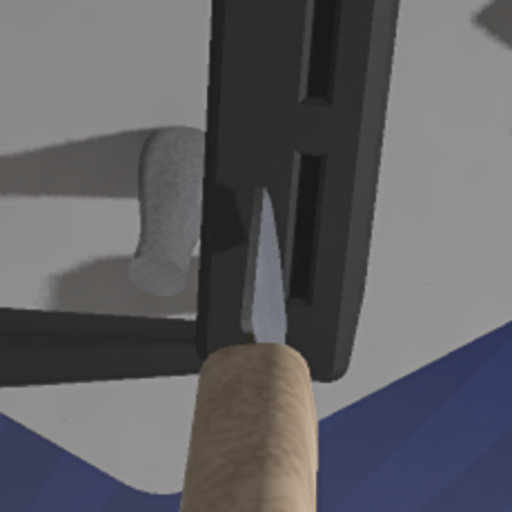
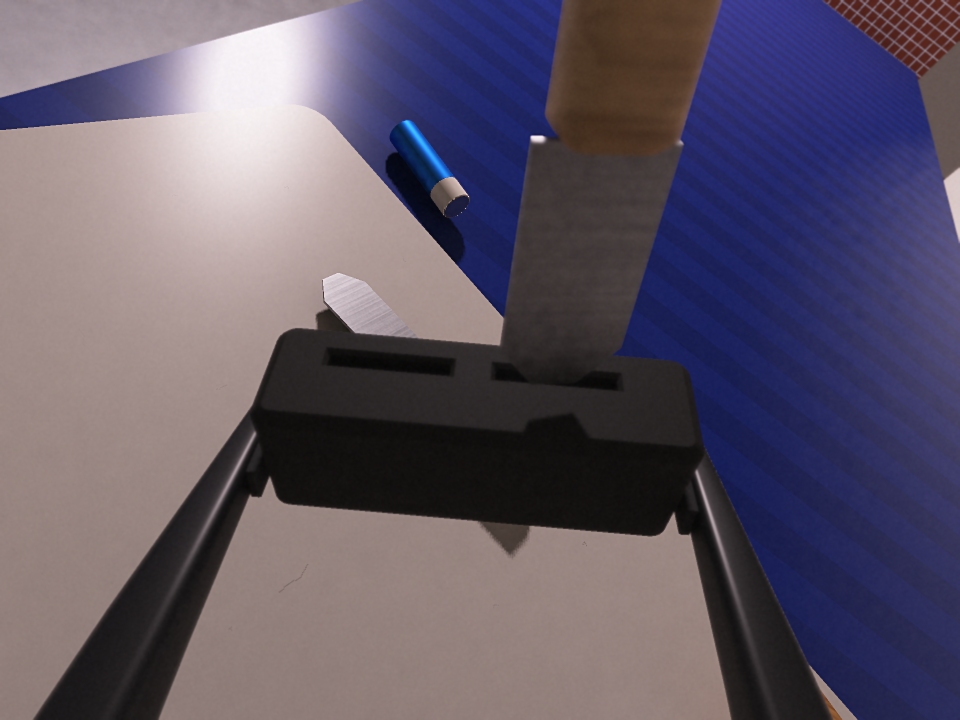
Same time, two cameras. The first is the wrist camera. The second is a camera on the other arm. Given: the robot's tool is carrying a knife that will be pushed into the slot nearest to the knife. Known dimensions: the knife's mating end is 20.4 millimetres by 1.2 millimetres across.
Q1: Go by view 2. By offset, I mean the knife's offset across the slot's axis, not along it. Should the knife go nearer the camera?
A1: No
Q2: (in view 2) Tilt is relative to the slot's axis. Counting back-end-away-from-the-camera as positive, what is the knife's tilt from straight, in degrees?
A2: 6 degrees
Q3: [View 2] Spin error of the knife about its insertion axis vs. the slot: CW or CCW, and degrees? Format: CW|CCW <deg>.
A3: CCW 12
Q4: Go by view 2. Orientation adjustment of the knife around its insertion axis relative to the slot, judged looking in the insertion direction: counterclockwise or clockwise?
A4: clockwise
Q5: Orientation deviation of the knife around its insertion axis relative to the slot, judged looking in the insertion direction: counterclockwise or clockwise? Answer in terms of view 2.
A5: counterclockwise
